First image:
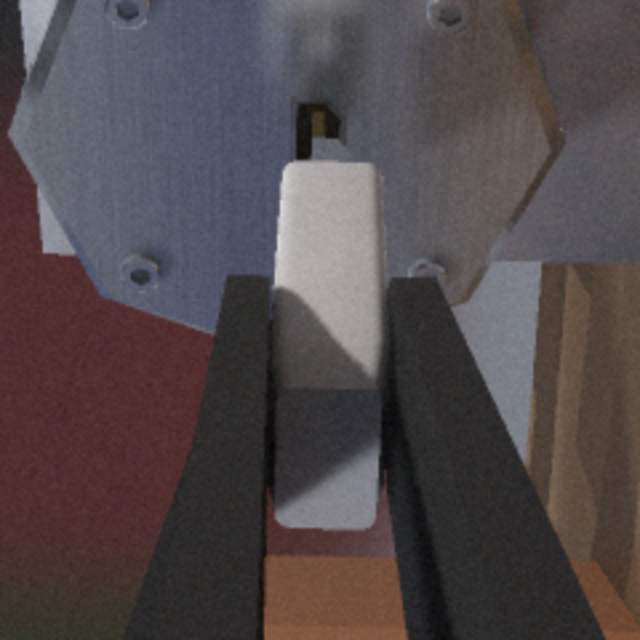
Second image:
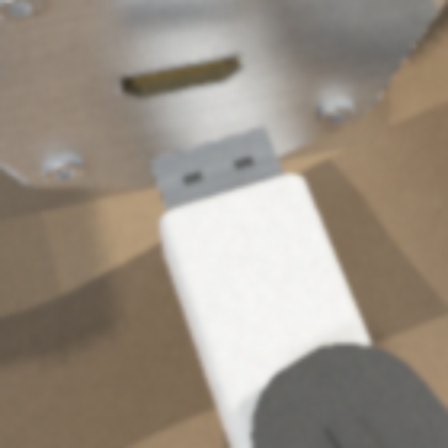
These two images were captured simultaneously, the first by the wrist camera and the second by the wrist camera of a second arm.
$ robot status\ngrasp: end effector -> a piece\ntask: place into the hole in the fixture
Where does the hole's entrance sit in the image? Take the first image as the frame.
[317, 157]
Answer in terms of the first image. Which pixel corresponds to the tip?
[330, 195]
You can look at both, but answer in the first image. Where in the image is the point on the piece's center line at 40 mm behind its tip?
[328, 395]
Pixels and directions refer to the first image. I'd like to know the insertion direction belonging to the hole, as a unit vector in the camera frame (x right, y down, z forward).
[0.01, -0.58, 0.82]
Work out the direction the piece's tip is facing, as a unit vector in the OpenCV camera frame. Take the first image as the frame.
[0.03, -0.49, 0.87]
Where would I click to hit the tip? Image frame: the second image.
[208, 151]
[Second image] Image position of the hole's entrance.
[181, 78]
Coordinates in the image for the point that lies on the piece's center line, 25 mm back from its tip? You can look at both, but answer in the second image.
[276, 331]
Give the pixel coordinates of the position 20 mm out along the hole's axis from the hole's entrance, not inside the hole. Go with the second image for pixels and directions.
[216, 220]
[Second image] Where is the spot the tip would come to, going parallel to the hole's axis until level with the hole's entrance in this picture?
[191, 82]
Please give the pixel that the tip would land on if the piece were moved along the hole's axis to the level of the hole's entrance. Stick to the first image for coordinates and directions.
[329, 149]
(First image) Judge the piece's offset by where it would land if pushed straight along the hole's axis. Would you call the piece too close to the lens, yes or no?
Yes
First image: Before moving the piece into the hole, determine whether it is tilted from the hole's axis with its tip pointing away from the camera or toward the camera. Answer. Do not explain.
Away
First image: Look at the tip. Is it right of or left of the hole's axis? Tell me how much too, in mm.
Right, 1 mm
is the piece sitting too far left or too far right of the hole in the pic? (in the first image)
too far right
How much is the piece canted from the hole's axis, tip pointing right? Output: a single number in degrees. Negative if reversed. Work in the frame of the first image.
1
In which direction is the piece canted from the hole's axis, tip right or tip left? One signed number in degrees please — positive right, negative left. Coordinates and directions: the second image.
-6
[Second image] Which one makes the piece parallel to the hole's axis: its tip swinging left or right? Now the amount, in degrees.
Right, 6 degrees
